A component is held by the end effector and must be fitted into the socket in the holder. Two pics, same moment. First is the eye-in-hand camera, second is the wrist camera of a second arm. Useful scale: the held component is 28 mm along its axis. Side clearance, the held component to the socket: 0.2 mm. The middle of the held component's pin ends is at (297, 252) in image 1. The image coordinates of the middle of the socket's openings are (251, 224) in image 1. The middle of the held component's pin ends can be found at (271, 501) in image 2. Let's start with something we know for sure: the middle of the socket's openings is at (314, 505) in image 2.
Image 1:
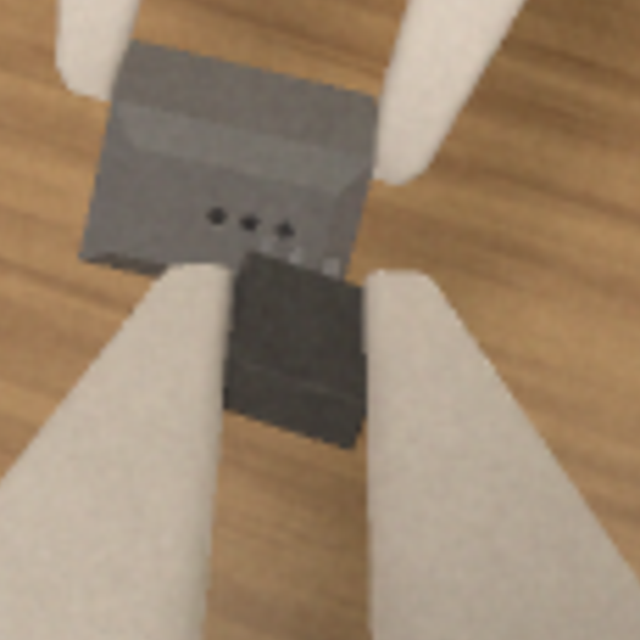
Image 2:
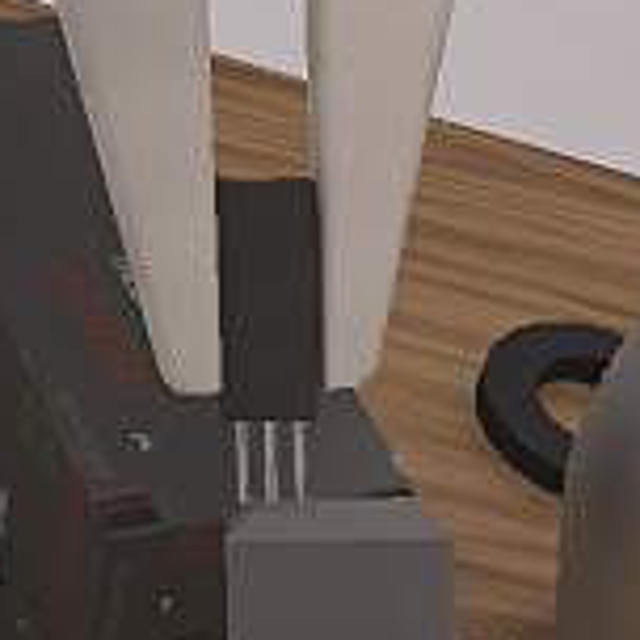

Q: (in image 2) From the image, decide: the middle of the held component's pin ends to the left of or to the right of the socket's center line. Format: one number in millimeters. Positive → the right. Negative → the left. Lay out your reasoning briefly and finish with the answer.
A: Tip at (271, 501), socket at (314, 505)
Gap along the axis ≈ 0.2 mm
Pushed straight in, it lands at (272, 504)
Its miss has a component of 42.1 px to the left
Scale that way ≈ 11.09 px/mm
Offset = 42.1 / 11.09 = 3.8 mm
=> -3.8

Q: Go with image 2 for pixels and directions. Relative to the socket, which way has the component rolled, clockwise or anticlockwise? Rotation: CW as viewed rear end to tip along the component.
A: clockwise

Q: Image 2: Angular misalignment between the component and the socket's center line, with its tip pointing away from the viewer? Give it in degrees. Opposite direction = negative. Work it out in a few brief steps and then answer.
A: If it were straight, the component would be seen about 83° from end-on
It's seen about 78° from end-on
Its rear end leans 83 - 78 = 5° toward the viewer, so its tip points away from the viewer
=> +5

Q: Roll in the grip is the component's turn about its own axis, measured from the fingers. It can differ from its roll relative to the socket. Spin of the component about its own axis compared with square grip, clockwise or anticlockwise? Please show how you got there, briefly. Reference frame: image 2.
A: Across its tip, its midline runs from (238, 501) to (305, 501)
Square in the fingers, that would run from (239, 503) to (304, 499)
So it's rolled about 18° clockwise
=> clockwise

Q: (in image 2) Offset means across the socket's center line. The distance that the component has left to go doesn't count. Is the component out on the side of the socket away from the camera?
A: Yes
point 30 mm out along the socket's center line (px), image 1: (227, 420)
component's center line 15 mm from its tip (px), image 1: (296, 328)
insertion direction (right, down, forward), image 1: [0.03, -0.40, 0.92]
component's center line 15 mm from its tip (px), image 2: (267, 334)
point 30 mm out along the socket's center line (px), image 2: (310, 160)
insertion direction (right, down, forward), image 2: [0.00, 0.98, 0.20]
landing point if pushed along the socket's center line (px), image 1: (297, 251)
